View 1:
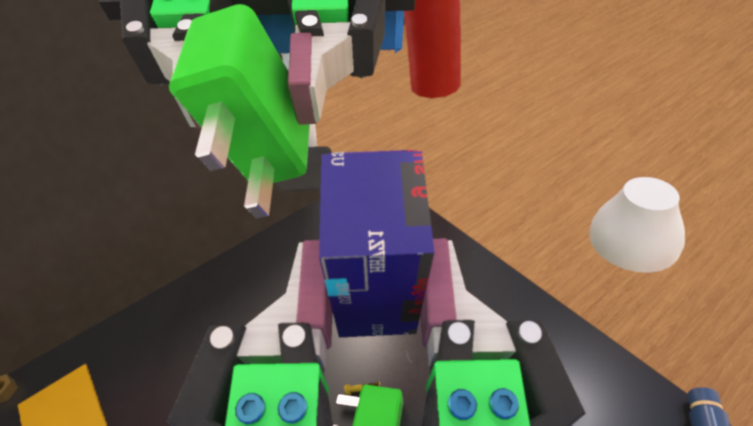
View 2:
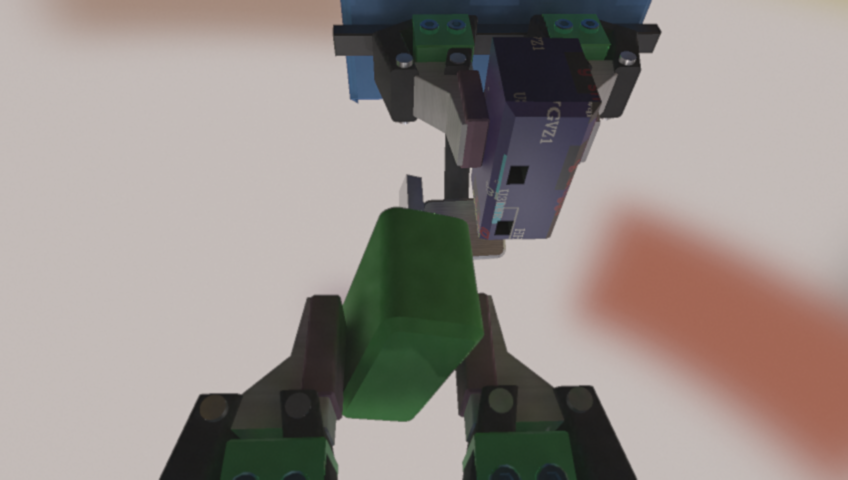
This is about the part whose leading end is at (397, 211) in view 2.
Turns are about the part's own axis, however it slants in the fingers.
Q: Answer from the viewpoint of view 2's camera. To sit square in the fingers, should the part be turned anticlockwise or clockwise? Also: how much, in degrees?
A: Anticlockwise, 17 deg

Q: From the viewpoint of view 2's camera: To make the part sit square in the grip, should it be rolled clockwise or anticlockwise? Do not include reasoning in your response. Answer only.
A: Anticlockwise

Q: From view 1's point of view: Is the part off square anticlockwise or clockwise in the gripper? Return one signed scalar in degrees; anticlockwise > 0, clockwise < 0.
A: 17
